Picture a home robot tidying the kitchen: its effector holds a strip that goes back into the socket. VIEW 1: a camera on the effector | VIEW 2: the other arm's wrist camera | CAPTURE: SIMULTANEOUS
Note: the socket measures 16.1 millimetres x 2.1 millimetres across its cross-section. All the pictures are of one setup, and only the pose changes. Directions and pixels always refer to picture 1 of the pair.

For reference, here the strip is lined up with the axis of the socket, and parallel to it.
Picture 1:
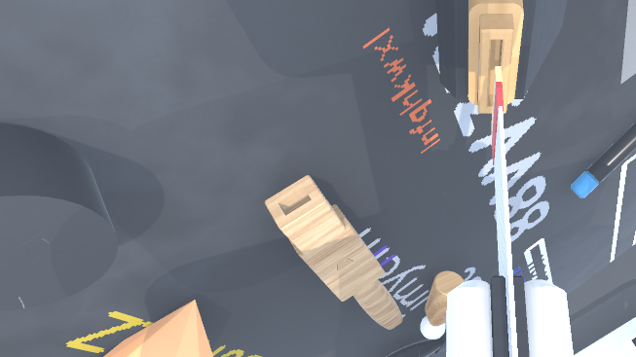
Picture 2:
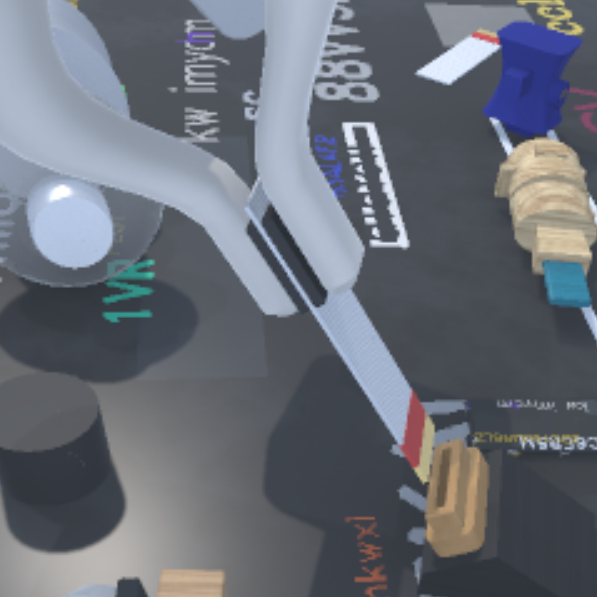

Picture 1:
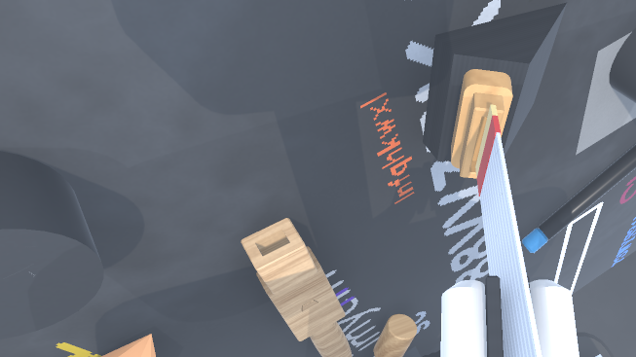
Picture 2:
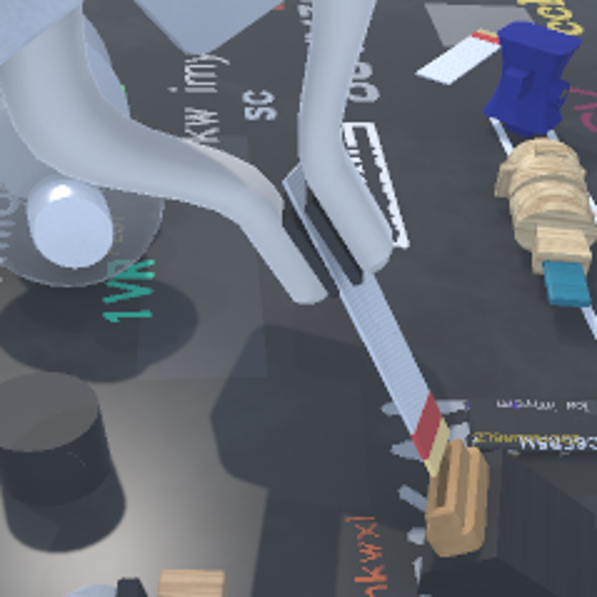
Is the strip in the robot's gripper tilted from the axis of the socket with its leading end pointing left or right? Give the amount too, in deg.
Left, 3 degrees
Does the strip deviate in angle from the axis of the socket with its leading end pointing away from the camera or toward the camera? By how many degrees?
Away, 10 degrees
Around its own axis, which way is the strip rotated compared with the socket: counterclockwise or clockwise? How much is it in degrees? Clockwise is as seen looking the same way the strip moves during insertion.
Clockwise, 2 degrees
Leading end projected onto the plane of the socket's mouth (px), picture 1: [484, 131]

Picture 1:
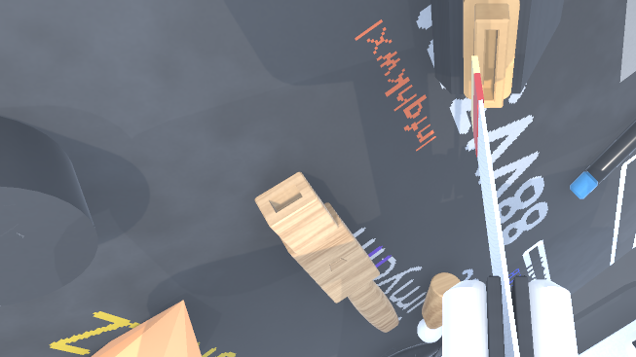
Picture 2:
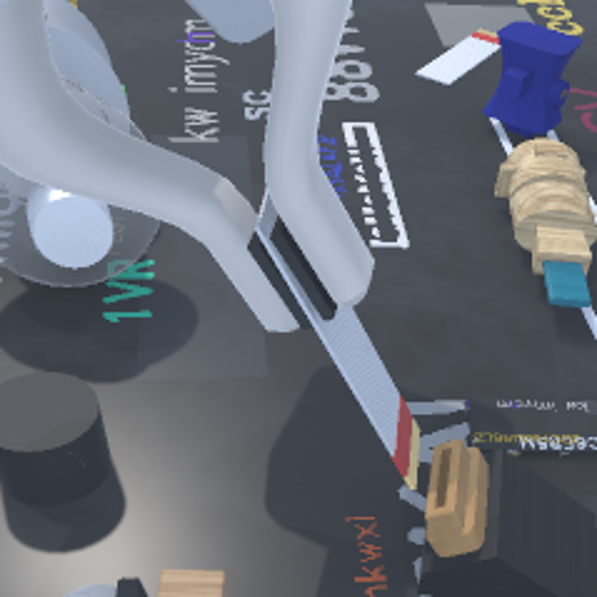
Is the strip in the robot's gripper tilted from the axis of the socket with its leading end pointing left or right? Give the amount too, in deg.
Left, 5 degrees
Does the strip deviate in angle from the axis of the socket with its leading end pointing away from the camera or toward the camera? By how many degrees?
Toward, 5 degrees
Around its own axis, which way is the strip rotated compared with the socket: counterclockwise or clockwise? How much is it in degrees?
Counterclockwise, 1 degree
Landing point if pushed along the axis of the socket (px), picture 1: [473, 67]

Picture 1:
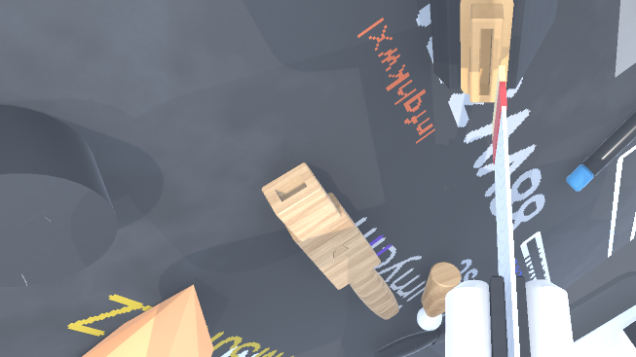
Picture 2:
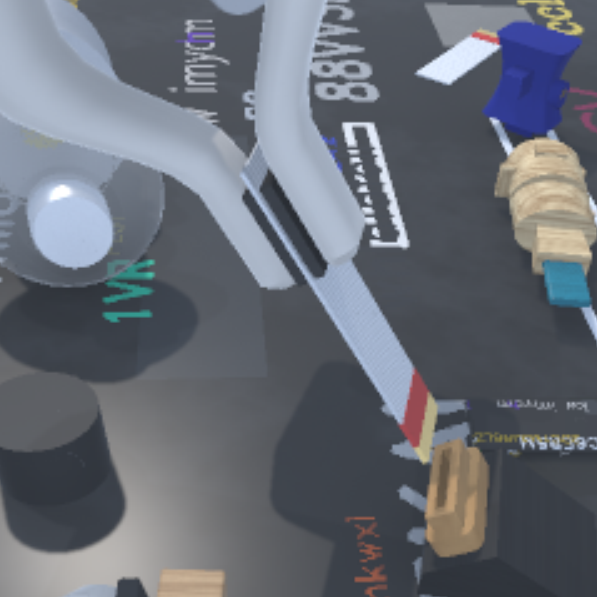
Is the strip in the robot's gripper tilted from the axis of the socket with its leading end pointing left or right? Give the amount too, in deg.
0 degrees
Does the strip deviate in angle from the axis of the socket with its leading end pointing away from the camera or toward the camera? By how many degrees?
0 degrees
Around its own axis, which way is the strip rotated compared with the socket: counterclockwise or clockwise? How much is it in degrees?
Clockwise, 2 degrees
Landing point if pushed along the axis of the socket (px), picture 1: [496, 62]

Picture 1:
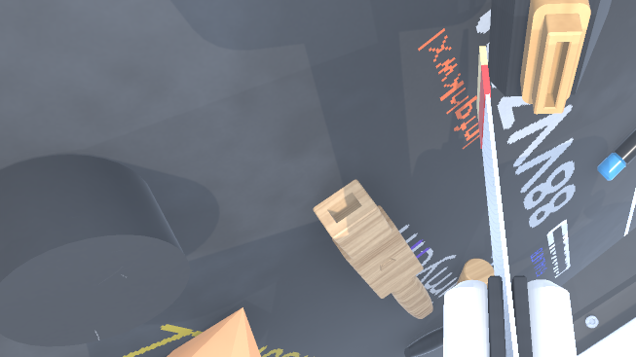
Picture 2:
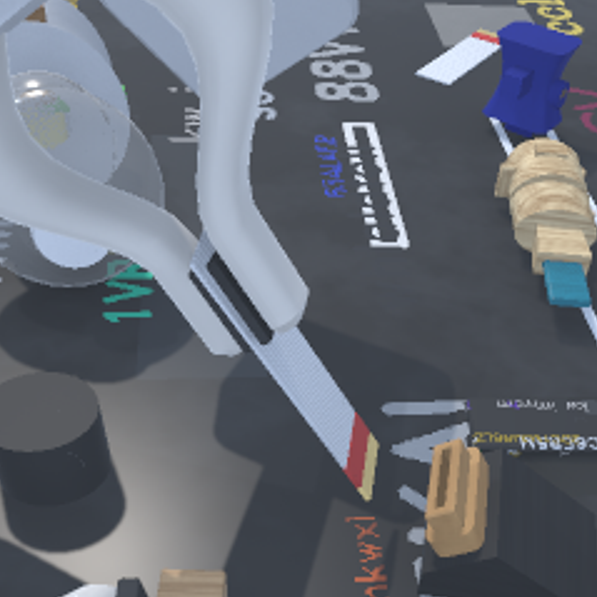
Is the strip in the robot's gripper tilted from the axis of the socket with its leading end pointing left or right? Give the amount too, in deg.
Left, 1 degree
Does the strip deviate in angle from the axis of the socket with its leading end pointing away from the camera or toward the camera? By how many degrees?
Toward, 4 degrees
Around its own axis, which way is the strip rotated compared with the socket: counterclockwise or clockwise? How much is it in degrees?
0 degrees
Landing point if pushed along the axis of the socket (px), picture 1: [479, 65]
